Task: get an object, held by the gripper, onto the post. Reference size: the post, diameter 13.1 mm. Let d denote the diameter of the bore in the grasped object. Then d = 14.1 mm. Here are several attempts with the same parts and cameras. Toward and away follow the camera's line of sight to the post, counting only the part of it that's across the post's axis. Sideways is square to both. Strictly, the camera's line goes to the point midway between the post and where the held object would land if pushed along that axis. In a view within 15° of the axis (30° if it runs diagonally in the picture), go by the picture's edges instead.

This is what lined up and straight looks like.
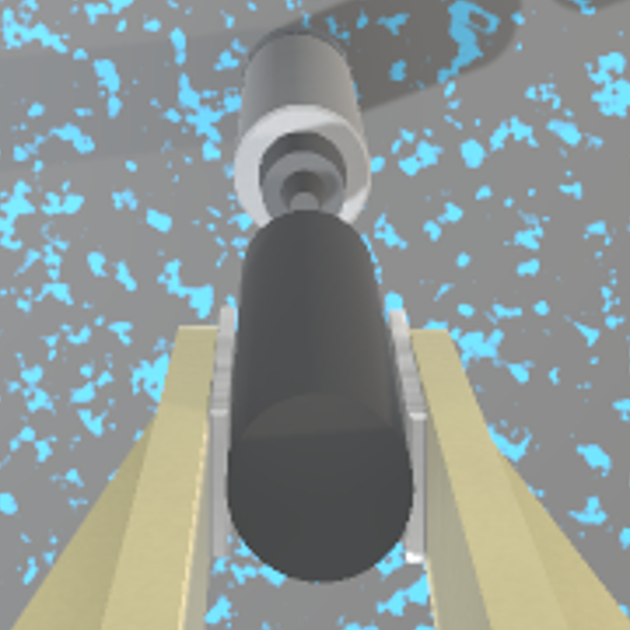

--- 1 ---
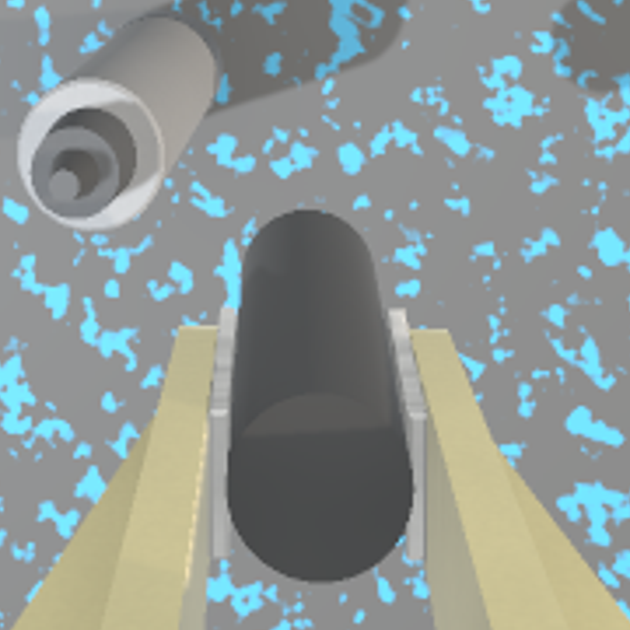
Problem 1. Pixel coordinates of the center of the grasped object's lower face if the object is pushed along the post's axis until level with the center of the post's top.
[310, 265]

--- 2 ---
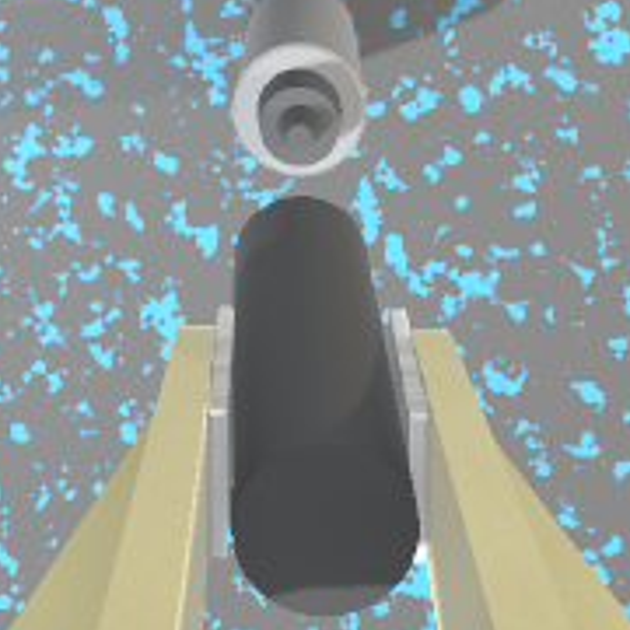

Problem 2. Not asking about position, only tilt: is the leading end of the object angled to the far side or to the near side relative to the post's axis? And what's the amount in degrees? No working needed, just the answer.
near side, 6°

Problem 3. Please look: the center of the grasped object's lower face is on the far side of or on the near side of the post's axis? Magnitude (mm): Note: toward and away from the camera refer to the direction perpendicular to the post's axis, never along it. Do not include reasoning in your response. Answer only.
far side, 4.6 mm

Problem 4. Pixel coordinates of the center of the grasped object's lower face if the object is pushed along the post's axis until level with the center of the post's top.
[300, 170]

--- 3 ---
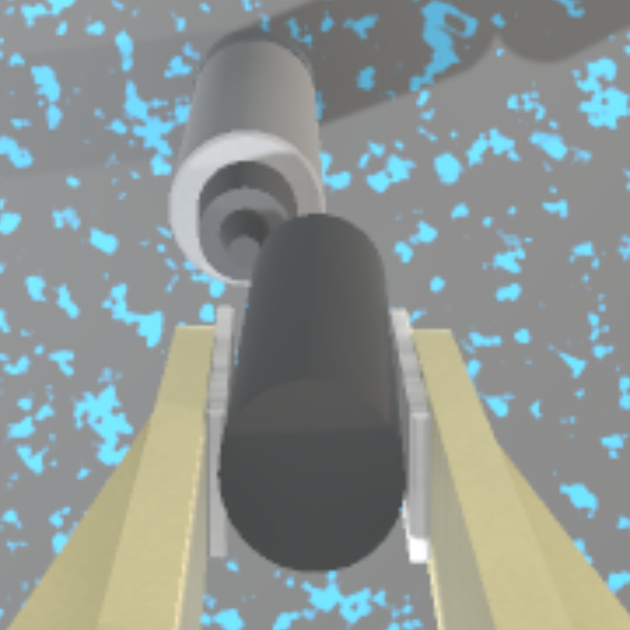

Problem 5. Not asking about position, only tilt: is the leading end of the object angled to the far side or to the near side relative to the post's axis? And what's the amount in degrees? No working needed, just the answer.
far side, 4°

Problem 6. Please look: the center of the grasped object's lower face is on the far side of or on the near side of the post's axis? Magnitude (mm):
far side, 3.1 mm

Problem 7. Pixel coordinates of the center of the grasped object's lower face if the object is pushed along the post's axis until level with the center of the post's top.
[318, 278]

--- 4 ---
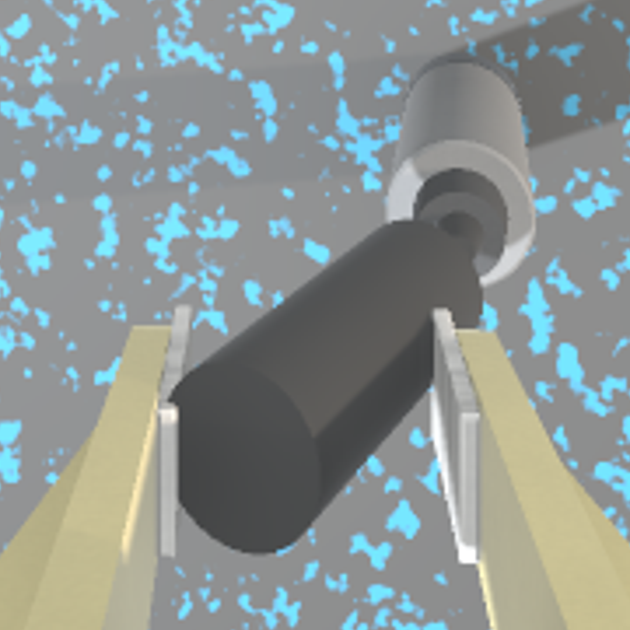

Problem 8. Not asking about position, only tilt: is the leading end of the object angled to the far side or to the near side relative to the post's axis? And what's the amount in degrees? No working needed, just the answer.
0°

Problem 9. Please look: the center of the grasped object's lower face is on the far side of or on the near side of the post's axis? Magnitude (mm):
near side, 0.4 mm

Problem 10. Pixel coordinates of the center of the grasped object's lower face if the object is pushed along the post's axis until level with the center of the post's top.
[422, 243]
